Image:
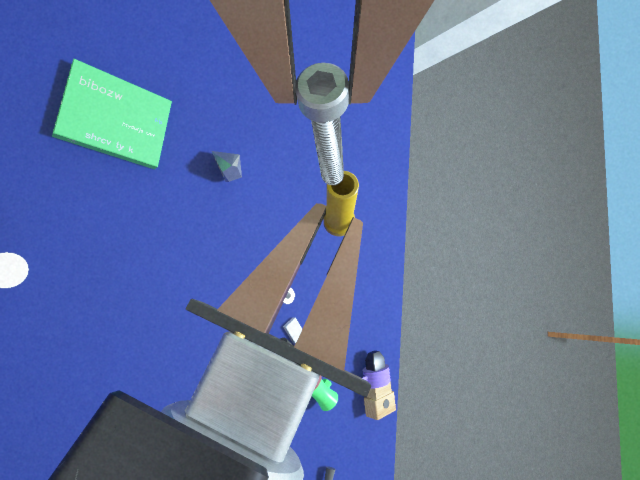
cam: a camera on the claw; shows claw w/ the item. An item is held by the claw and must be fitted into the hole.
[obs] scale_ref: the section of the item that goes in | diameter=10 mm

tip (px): [332, 175]
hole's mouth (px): [342, 184]
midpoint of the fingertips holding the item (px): [322, 97]
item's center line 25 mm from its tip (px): [329, 147]
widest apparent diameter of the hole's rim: 24 px
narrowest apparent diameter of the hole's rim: 21 px
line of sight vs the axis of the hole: 27°
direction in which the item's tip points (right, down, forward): [0.08, 0.25, 0.96]
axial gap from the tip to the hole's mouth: 1.8 mm
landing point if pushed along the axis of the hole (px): [332, 177]
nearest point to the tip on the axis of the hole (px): [342, 182]
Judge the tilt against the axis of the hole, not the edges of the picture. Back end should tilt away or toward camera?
away
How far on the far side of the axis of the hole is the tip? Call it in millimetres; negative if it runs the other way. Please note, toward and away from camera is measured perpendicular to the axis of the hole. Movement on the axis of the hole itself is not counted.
3.2
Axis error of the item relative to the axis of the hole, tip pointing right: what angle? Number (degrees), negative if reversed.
4
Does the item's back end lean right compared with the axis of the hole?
no
